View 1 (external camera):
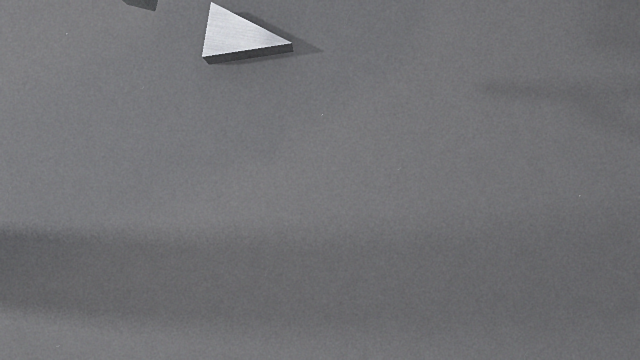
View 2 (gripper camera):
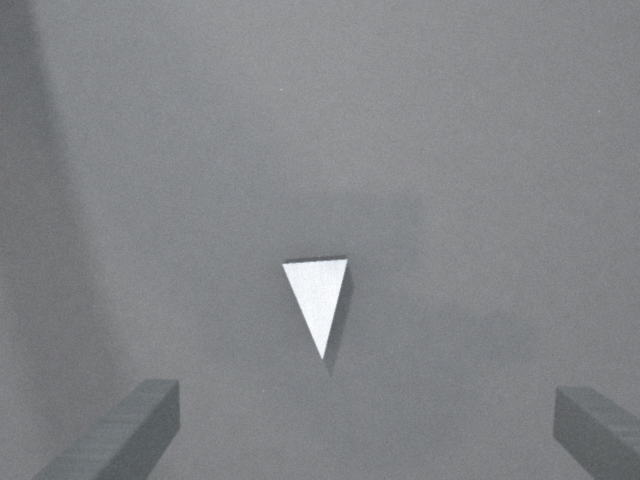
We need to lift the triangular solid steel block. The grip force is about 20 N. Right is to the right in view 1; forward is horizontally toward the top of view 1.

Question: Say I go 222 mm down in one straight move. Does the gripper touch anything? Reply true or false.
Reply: true
